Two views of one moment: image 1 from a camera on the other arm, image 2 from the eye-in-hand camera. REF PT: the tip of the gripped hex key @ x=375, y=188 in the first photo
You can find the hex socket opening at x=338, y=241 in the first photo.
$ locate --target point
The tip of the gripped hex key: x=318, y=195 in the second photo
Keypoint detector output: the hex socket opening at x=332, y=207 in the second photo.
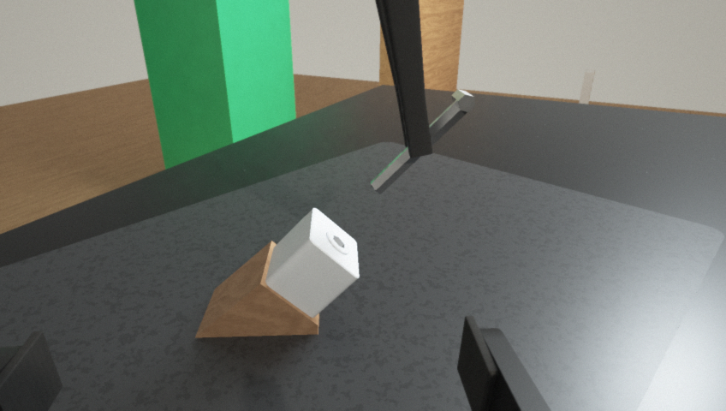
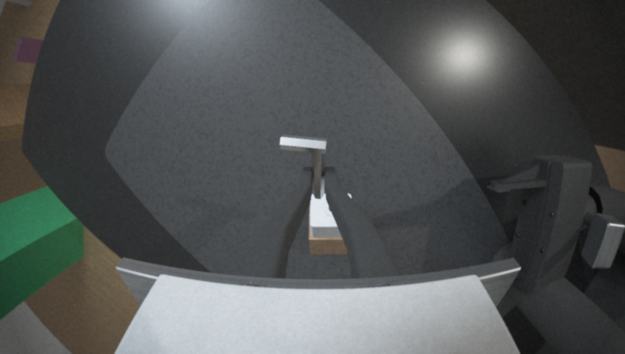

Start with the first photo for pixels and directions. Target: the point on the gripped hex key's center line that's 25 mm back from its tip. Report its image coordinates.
x=414, y=151
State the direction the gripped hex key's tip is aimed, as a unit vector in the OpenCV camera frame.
[-0.70, 0.66, 0.28]
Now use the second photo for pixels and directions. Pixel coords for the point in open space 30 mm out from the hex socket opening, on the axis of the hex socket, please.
x=334, y=190
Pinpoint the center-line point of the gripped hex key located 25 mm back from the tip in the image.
x=318, y=176
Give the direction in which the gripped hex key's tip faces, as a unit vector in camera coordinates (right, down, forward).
[0.02, 0.52, 0.85]
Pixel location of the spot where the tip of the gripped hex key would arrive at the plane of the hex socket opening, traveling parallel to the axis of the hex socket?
x=318, y=210
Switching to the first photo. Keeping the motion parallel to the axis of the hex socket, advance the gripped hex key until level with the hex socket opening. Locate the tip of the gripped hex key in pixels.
x=335, y=226
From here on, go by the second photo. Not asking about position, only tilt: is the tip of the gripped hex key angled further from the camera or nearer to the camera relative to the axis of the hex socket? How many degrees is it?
0°
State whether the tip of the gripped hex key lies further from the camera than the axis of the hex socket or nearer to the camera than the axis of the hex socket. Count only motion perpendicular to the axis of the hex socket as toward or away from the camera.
Nearer
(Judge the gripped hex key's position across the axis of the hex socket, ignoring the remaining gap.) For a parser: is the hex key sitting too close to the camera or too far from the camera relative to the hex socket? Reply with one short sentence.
It is too close to the camera.
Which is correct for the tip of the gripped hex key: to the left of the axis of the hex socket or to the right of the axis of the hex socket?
Left
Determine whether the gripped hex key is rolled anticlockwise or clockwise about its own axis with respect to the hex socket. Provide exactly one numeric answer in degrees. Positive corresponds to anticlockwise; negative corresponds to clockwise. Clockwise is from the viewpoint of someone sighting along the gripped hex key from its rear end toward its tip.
-8
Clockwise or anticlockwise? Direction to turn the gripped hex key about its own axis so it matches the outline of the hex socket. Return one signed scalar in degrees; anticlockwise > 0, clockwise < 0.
8
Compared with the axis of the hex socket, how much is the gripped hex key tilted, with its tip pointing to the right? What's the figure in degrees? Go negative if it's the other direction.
0
